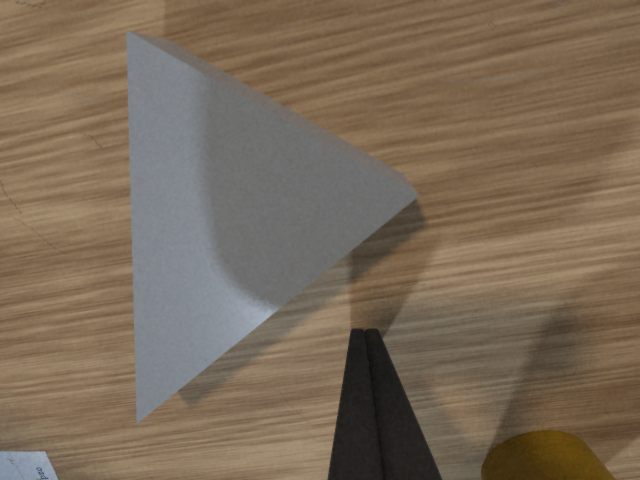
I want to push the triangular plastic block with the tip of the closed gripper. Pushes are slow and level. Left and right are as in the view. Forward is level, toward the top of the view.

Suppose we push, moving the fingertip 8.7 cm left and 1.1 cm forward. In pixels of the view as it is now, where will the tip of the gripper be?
[105, 314]

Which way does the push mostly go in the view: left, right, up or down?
left

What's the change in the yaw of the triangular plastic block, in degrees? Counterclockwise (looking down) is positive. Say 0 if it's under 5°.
-32

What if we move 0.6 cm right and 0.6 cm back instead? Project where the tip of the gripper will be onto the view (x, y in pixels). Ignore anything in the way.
[379, 359]

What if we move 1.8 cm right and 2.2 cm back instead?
[410, 395]

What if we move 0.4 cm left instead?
[352, 345]

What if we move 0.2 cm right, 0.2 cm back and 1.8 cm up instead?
[375, 391]

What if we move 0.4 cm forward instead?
[364, 336]
